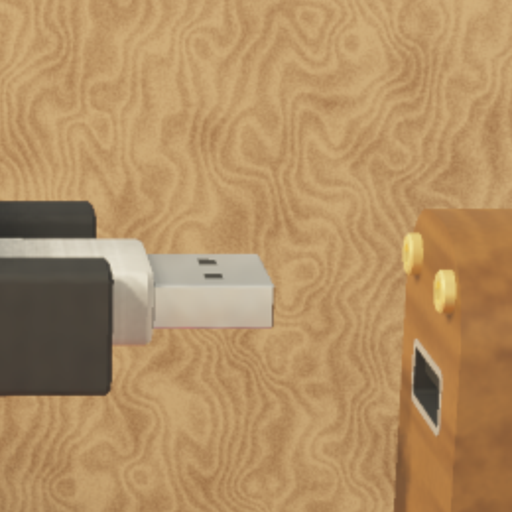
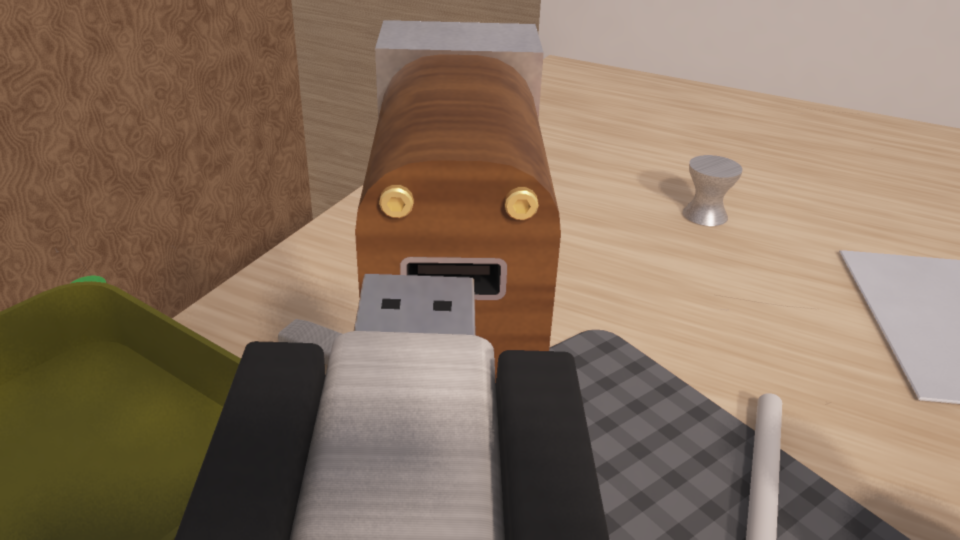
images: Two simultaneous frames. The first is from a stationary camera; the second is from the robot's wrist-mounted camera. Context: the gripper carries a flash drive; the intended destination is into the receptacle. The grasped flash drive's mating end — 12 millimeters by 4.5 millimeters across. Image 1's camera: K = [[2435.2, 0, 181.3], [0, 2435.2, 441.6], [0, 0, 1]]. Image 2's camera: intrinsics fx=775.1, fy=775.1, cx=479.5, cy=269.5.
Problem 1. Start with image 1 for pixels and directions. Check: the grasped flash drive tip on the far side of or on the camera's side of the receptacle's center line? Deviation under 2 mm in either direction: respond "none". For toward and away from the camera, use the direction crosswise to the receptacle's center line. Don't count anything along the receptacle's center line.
none

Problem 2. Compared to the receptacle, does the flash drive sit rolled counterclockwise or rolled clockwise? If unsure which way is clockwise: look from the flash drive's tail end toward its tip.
clockwise

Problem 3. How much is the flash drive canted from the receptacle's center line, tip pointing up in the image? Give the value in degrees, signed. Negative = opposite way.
0

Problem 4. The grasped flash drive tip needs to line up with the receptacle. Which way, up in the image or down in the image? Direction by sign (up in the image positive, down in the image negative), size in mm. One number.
-9.6
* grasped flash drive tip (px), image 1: (266, 290)
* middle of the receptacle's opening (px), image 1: (426, 386)
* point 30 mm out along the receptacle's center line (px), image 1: (127, 387)
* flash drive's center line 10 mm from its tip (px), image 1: (166, 291)
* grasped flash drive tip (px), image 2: (418, 291)
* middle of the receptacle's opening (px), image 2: (453, 278)
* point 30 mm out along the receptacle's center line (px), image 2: (451, 441)
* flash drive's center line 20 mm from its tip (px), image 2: (409, 418)
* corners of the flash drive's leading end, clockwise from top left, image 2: (363, 272), (474, 276), (471, 309), (364, 306)
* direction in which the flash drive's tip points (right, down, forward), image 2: [-0.02, -0.54, 0.84]
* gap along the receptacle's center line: 15.9 mm
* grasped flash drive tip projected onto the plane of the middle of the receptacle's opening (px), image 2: (424, 220)
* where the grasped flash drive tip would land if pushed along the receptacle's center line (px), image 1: (423, 290)
